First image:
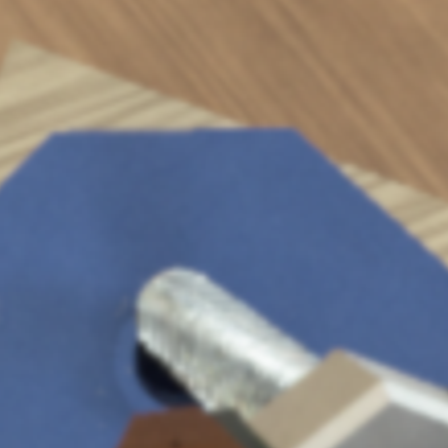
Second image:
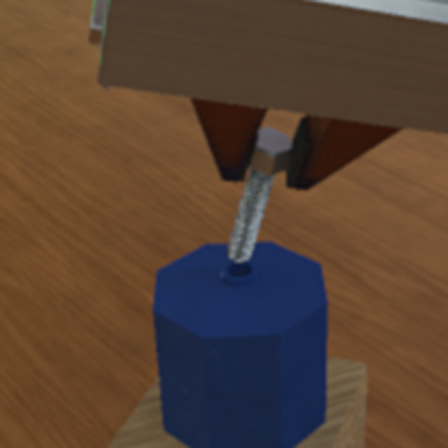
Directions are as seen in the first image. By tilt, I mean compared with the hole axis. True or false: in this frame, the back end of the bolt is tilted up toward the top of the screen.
False

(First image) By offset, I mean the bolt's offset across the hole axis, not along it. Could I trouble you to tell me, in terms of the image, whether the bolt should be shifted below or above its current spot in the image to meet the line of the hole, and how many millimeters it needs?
Below, 4.3 mm

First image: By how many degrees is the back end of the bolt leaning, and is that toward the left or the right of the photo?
13°, toward the right.
